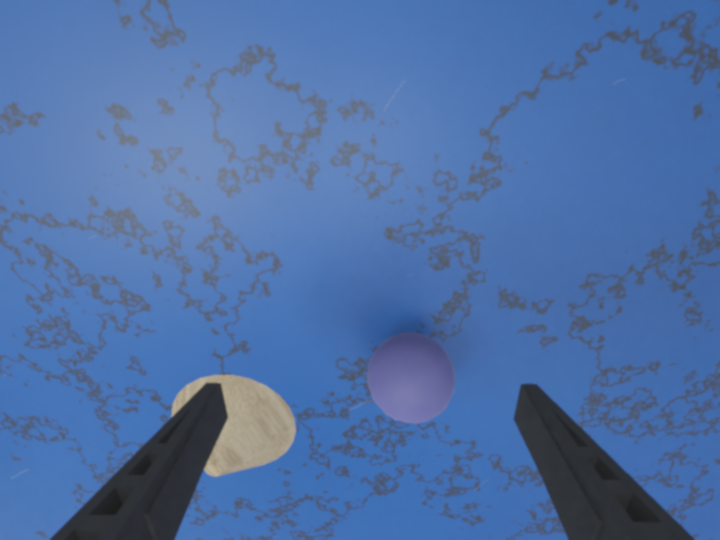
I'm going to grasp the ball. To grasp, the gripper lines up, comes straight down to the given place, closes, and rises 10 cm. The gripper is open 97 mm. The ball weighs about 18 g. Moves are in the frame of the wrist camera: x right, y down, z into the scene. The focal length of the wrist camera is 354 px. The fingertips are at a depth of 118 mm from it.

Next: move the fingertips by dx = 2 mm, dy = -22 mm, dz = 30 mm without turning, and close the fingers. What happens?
The fingers miss it, and close on air.

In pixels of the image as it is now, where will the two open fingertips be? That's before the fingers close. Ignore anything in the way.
[257, 322] and [490, 322]

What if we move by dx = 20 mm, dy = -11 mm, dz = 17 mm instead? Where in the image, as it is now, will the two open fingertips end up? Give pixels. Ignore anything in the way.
[293, 355] and [549, 356]
